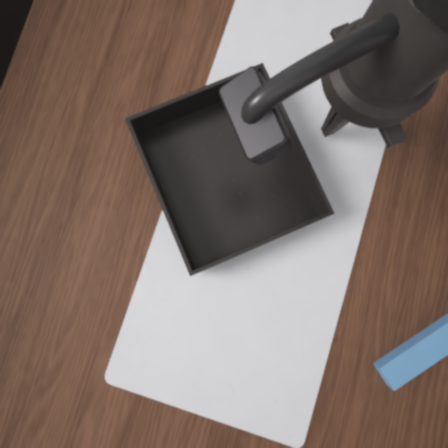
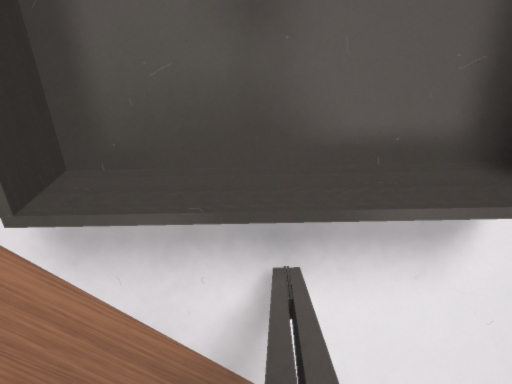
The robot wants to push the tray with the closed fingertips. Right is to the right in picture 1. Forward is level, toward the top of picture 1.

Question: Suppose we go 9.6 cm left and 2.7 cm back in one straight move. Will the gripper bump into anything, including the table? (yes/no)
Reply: yes
